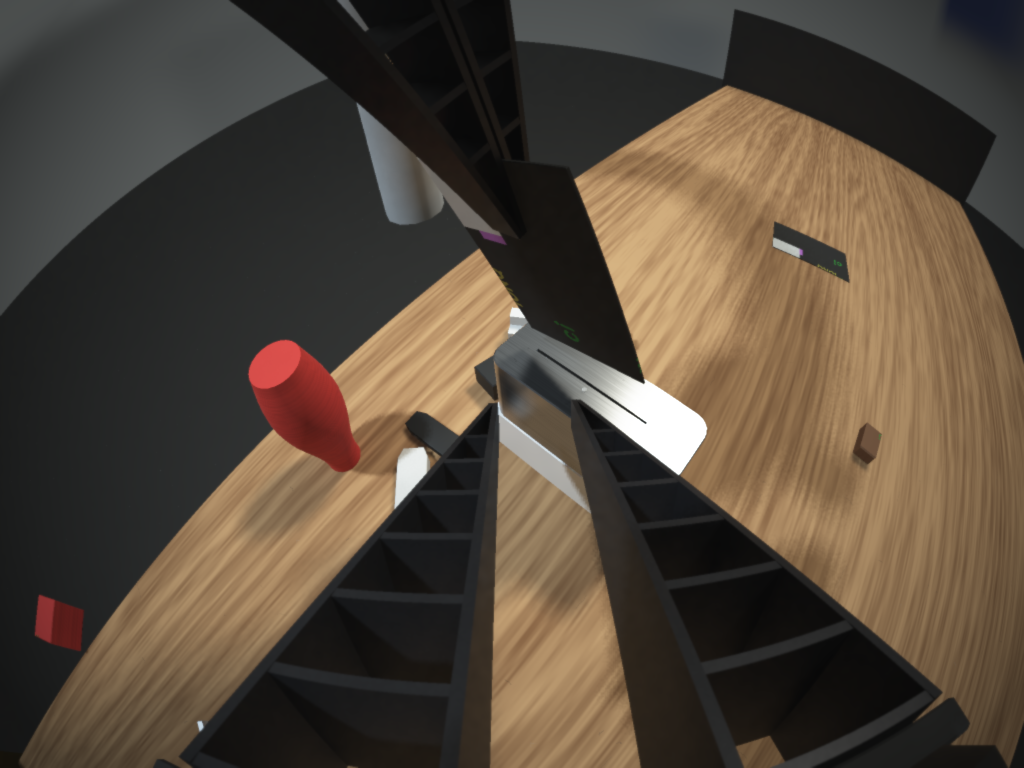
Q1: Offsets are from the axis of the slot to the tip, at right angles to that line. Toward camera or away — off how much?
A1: 3.4 mm away from the camera.
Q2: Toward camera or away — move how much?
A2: 3.4 mm toward the camera.
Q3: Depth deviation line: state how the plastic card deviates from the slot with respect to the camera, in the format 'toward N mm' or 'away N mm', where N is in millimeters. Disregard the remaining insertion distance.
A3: away 3.4 mm
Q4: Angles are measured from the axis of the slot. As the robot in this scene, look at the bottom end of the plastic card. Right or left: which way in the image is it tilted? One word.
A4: right
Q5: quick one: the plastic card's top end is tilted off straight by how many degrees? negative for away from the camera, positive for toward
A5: +9.5°
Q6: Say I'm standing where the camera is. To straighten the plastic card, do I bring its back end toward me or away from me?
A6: Away
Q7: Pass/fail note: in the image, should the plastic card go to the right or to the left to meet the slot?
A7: To the right
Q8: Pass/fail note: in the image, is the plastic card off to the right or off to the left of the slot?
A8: Off to the left
